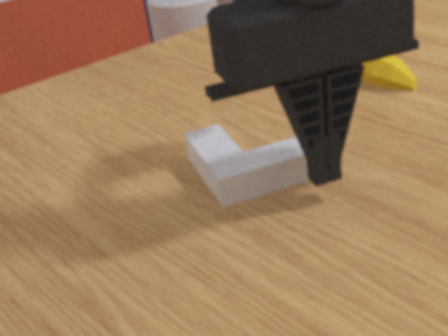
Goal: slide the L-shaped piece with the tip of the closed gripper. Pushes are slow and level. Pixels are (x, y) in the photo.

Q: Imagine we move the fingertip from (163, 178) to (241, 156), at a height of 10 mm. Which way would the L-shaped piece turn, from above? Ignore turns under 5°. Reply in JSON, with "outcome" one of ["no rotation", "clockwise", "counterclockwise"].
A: {"outcome": "clockwise"}
